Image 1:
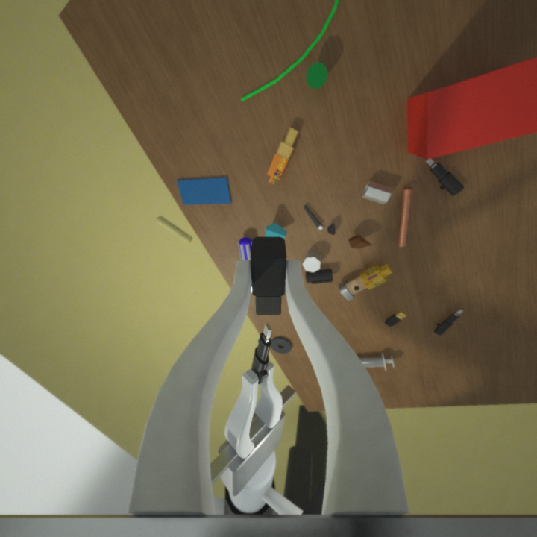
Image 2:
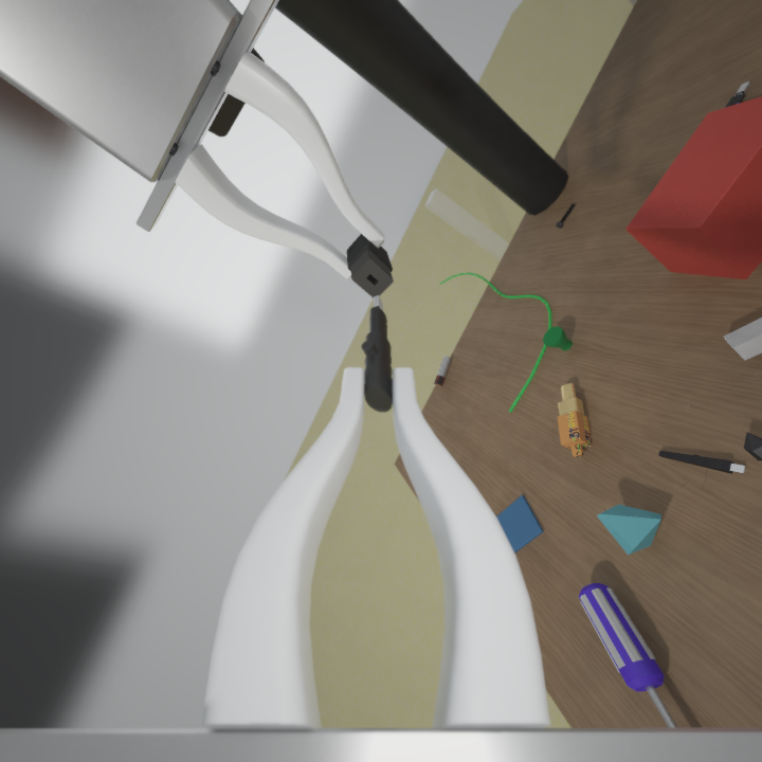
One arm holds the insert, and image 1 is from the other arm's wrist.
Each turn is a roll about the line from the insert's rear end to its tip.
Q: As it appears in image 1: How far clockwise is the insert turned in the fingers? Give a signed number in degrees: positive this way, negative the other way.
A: 22

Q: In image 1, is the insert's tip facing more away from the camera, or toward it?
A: toward

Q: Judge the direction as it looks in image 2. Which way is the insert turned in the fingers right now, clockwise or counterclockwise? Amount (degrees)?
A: counterclockwise, 22°
